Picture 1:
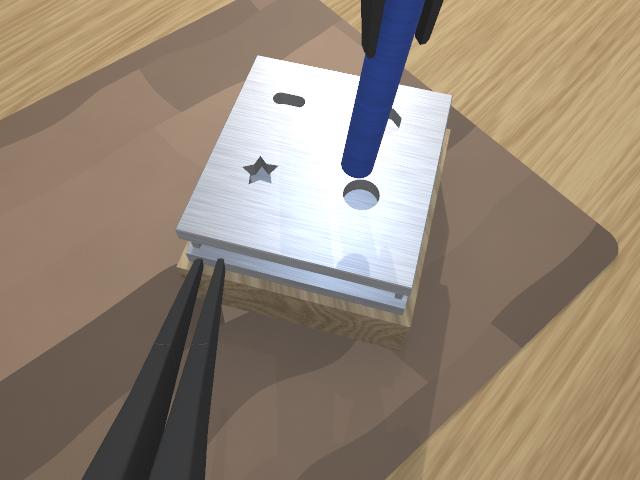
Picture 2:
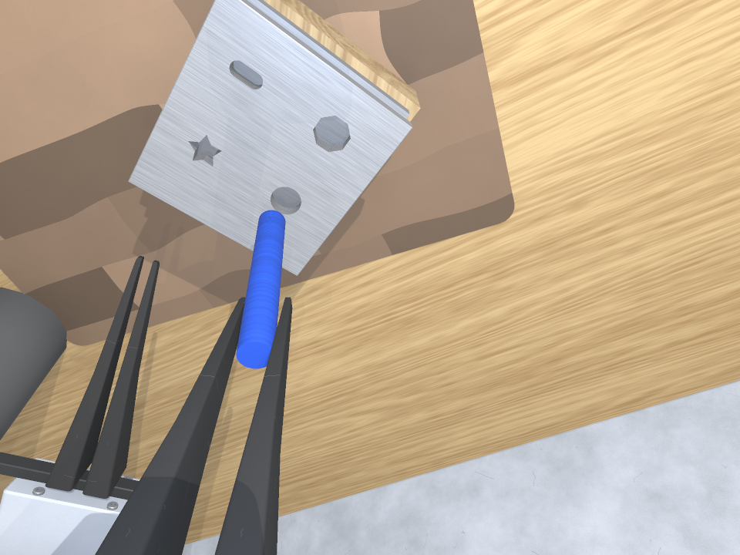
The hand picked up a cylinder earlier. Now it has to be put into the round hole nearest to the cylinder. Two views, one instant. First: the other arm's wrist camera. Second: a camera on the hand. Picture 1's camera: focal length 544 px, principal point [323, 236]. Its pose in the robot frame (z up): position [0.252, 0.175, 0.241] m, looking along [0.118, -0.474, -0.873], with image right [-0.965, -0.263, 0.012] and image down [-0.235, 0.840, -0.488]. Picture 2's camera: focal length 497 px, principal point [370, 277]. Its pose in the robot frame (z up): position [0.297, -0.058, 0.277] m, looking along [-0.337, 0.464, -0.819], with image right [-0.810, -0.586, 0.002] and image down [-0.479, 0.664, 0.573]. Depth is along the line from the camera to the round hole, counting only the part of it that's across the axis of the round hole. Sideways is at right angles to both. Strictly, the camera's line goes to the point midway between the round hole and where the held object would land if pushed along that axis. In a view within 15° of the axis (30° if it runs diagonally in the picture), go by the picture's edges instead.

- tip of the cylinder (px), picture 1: [357, 165]
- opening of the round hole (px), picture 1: [361, 194]
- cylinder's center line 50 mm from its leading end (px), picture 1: [385, 59]
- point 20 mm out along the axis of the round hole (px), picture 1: [365, 164]
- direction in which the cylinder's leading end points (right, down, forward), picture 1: [-0.11, 0.49, 0.86]
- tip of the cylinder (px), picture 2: [272, 221]
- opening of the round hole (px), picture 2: [285, 200]
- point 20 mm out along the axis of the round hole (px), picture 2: [279, 220]
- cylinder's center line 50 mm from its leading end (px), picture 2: [263, 289]
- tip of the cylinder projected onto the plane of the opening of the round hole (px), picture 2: [279, 200]
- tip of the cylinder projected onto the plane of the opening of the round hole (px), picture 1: [353, 196]
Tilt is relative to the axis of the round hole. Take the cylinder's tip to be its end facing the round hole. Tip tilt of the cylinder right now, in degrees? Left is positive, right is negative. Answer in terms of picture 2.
+6°
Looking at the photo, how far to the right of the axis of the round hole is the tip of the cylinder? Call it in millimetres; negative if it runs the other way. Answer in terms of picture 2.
-3.1
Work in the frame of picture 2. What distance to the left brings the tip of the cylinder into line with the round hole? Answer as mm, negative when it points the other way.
-3.1
